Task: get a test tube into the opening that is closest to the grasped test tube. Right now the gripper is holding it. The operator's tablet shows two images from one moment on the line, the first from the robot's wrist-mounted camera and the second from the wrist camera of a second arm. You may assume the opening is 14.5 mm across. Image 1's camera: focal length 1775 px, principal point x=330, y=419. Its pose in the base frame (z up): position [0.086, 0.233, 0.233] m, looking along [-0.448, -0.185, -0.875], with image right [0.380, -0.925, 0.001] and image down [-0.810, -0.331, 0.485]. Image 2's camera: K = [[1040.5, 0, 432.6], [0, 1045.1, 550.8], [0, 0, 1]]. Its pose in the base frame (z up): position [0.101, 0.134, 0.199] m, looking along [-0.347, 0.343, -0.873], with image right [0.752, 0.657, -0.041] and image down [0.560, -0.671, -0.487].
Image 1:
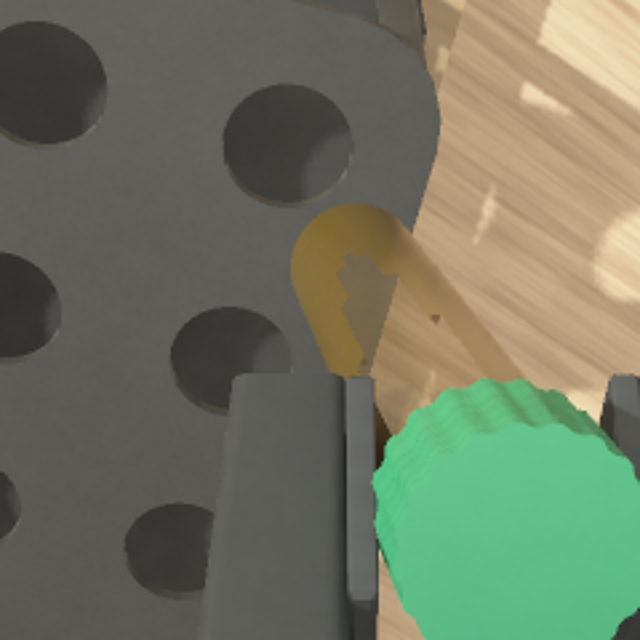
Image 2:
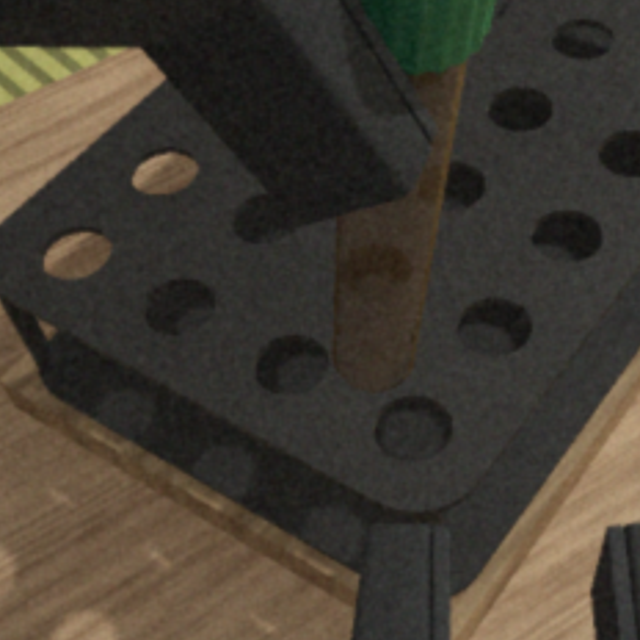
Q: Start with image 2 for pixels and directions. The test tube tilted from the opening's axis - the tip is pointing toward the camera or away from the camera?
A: away
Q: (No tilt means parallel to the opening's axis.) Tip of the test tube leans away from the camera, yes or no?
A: Yes
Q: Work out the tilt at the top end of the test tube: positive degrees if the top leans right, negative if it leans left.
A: +7°
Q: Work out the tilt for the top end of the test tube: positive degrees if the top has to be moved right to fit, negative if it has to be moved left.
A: -7°
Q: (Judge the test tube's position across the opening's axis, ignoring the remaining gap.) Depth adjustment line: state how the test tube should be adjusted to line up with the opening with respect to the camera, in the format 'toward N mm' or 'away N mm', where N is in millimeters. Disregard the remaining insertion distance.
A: away 5.2 mm
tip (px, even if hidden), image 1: x=353, y=265
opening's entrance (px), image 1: x=287, y=147
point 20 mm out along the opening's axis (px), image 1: x=283, y=216
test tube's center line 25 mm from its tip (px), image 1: x=392, y=330
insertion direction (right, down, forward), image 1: [0.00, -0.48, 0.87]
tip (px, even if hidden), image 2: x=373, y=358
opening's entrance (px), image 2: x=413, y=427
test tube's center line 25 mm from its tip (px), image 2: x=382, y=263
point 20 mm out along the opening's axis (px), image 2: x=405, y=355
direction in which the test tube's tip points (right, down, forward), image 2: [-0.10, 0.32, 0.94]
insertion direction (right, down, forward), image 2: [0.04, 0.49, 0.87]
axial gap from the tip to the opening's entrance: 2.64 cm
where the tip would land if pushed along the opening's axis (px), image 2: x=386, y=455
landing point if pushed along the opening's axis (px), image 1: x=350, y=168
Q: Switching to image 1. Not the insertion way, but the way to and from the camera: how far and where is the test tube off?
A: 2.4 mm too far from the camera
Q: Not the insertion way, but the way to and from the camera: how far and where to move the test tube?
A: 2.4 mm closer to the camera
